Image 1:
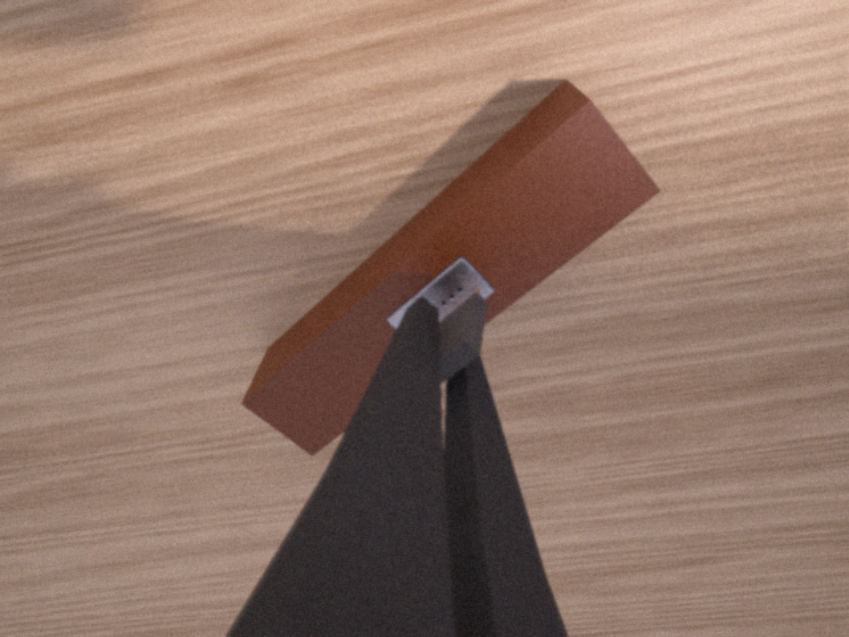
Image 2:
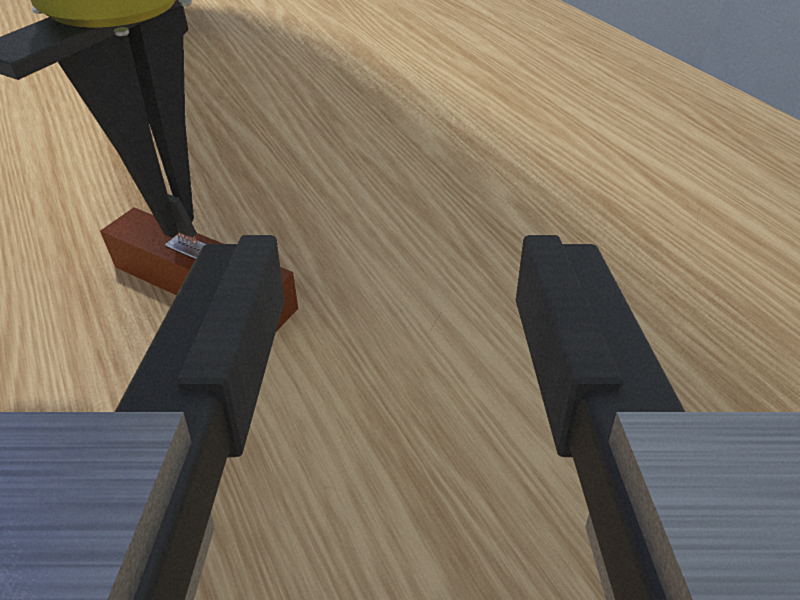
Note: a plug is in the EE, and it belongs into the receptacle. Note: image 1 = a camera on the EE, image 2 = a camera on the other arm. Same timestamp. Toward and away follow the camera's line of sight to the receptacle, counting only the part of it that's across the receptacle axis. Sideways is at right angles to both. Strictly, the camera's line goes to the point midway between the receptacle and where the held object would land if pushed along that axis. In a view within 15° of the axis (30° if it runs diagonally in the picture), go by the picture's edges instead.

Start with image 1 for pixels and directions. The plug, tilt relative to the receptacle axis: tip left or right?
right
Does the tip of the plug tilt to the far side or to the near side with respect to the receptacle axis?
far side
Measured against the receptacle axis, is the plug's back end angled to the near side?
yes
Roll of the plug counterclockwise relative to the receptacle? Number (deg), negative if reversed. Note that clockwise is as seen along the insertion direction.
+1
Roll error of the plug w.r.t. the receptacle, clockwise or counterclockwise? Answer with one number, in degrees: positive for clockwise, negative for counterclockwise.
-1
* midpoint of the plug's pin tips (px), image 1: (457, 307)
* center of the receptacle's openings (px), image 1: (439, 306)
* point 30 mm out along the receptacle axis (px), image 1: (438, 383)
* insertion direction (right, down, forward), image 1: [0.03, -0.50, 0.86]
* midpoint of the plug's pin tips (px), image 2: (188, 240)
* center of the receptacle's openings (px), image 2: (189, 245)
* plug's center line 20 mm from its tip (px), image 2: (174, 214)
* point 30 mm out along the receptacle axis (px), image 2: (175, 199)
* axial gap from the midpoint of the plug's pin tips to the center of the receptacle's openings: 0.3 mm
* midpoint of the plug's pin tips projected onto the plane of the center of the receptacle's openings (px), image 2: (188, 240)
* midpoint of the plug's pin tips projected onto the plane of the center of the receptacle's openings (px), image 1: (457, 306)
